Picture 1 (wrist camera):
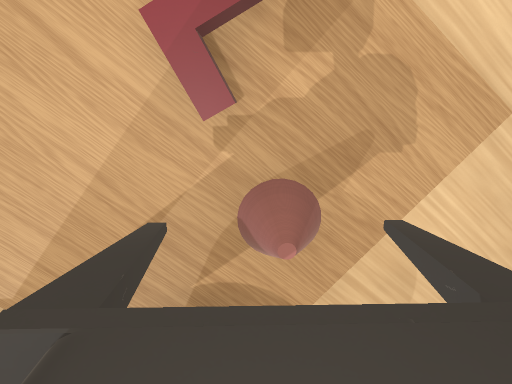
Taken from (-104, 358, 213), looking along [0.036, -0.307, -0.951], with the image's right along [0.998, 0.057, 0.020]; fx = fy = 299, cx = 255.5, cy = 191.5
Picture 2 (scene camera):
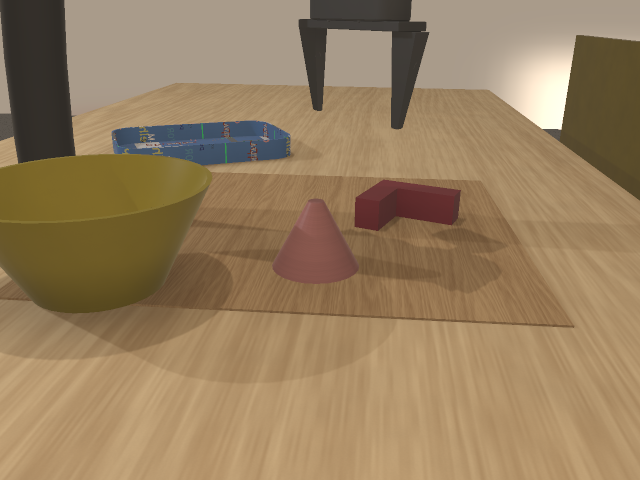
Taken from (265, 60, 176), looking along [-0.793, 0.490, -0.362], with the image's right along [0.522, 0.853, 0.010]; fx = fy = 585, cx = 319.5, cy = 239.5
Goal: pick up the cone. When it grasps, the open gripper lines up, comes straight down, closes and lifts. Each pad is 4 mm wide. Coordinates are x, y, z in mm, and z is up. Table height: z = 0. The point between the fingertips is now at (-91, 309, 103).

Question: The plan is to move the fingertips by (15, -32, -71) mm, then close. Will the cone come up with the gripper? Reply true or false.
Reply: false

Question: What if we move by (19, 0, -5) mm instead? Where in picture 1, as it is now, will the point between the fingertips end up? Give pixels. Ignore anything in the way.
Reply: (320, 222)

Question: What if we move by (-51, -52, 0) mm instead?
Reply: (153, 327)

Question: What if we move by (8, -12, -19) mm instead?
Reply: (288, 232)

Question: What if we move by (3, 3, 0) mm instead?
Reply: (282, 219)
